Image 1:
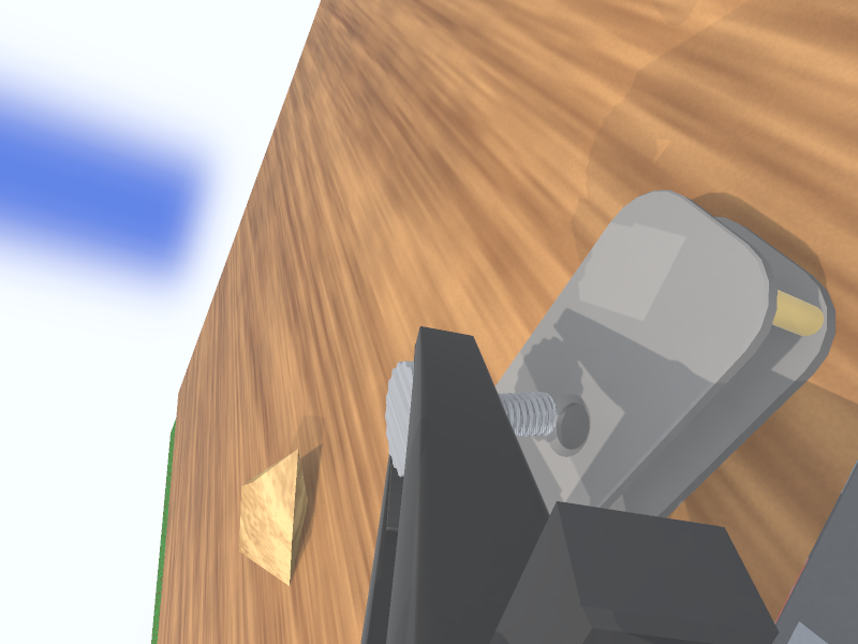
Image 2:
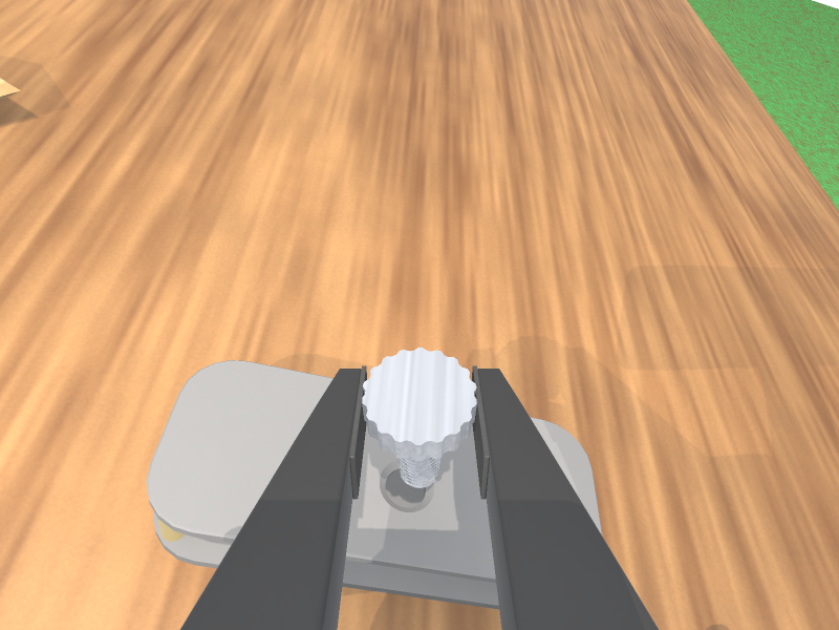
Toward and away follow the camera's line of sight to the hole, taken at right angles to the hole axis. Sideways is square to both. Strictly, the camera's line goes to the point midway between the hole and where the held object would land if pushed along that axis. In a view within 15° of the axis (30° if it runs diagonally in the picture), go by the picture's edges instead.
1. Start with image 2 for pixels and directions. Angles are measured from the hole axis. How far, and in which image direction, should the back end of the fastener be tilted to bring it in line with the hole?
13° to the right

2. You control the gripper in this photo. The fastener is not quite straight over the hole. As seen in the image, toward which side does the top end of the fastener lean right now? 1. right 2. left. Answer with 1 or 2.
2

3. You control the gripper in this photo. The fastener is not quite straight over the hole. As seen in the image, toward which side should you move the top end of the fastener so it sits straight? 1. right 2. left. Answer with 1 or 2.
1

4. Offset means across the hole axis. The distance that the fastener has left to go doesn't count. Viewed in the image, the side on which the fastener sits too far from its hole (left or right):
Right

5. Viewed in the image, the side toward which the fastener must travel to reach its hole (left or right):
Left

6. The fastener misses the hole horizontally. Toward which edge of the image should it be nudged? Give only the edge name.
left

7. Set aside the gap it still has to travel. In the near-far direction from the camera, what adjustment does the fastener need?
Move it nearer the camera.
